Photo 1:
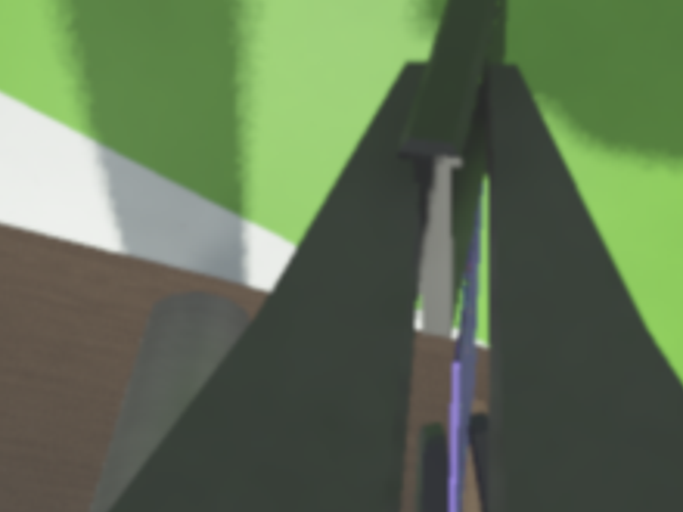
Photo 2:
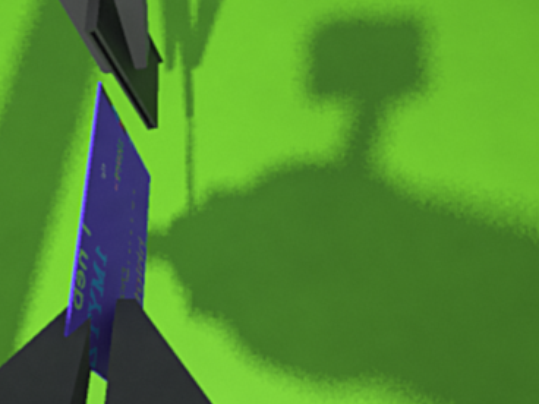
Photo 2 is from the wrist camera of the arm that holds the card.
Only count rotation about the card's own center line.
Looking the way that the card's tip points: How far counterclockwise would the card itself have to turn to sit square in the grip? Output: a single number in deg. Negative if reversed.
-19
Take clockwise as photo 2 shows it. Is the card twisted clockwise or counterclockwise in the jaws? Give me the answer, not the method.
counterclockwise
